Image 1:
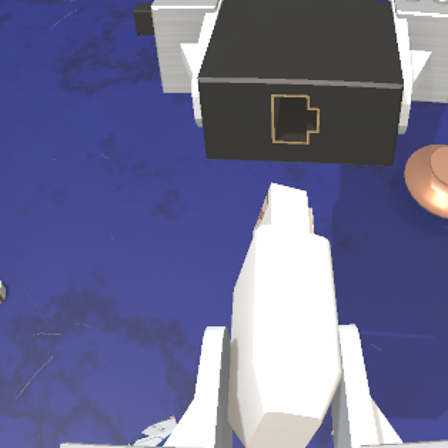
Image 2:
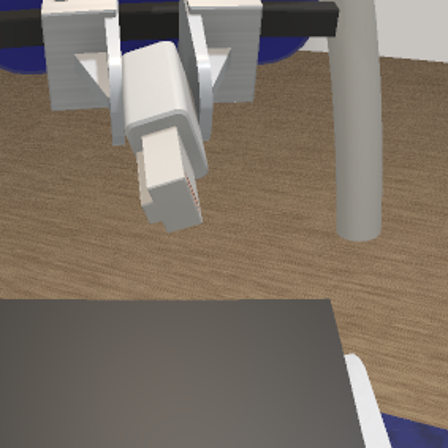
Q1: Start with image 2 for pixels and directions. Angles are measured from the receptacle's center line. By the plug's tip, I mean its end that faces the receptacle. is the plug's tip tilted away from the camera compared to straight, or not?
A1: yes
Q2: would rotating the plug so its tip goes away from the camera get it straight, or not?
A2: no
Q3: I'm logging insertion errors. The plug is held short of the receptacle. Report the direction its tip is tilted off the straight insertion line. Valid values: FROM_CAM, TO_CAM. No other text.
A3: FROM_CAM
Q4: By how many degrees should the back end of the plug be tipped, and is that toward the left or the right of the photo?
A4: 4.6°, toward the right.
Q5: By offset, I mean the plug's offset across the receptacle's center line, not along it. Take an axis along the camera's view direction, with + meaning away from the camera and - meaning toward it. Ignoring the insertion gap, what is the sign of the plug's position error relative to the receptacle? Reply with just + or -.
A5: -
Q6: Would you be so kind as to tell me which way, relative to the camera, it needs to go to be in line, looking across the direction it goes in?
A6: Away from the camera
